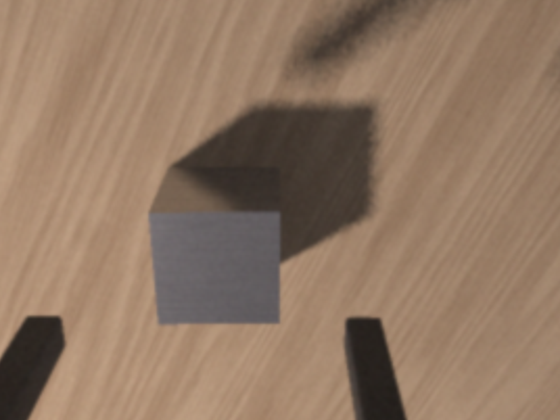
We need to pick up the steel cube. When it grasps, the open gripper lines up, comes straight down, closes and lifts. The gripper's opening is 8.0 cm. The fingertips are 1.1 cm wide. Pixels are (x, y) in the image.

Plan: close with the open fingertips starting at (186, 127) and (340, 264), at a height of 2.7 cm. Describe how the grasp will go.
It slips out as the fingers close.
